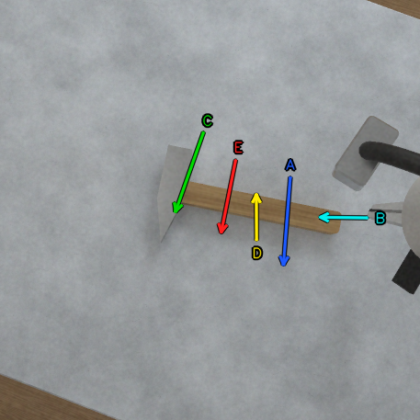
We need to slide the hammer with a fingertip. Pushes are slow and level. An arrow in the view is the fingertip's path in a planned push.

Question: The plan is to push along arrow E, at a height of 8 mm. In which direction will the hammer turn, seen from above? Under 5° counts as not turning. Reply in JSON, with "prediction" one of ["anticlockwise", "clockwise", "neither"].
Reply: {"prediction": "clockwise"}
